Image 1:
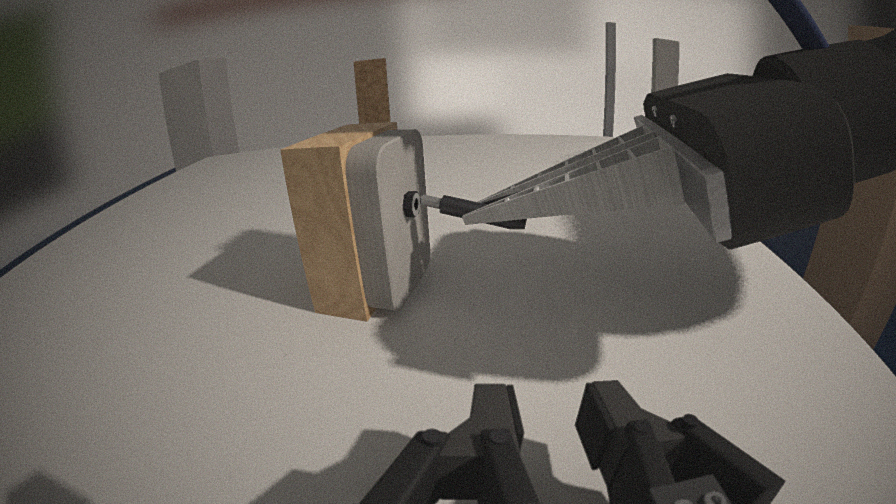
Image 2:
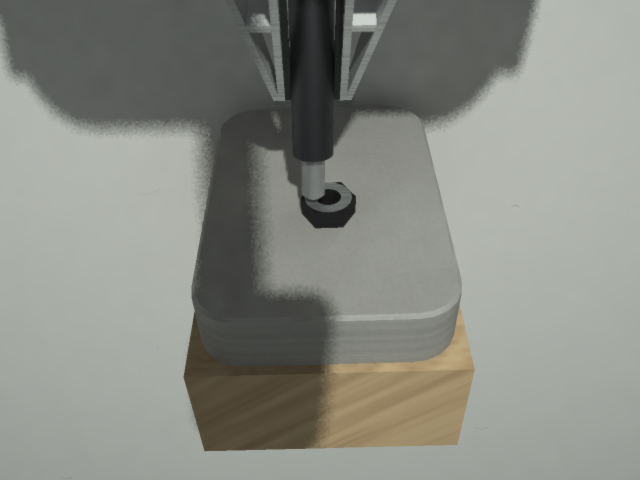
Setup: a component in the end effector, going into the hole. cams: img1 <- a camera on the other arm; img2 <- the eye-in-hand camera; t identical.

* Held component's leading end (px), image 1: (421, 199)
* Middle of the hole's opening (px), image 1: (416, 204)
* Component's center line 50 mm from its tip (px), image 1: (520, 221)
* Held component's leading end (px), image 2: (313, 195)
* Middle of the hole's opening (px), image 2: (328, 197)
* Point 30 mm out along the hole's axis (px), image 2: (325, 83)
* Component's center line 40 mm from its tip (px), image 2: (311, 21)
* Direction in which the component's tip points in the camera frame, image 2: [0.01, 0.84, 0.55]
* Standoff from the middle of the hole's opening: 1.6 mm
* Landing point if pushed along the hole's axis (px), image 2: (313, 201)
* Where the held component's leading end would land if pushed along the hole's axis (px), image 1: (418, 199)
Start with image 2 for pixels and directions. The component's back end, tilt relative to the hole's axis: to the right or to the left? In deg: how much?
Right, 1 deg
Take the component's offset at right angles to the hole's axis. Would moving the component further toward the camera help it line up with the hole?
No
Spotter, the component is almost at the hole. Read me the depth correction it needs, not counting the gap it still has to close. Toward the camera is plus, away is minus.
-1.3 mm
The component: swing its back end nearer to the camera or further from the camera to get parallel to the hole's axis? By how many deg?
Nearer, 10 deg
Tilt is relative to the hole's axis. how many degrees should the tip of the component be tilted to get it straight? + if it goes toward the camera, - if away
-10°
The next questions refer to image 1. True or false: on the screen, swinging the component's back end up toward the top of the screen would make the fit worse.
False
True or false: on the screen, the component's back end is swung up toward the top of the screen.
False
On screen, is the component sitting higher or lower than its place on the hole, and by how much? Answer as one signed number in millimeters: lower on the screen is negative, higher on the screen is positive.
+2.5 mm
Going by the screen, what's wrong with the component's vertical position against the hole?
It's high
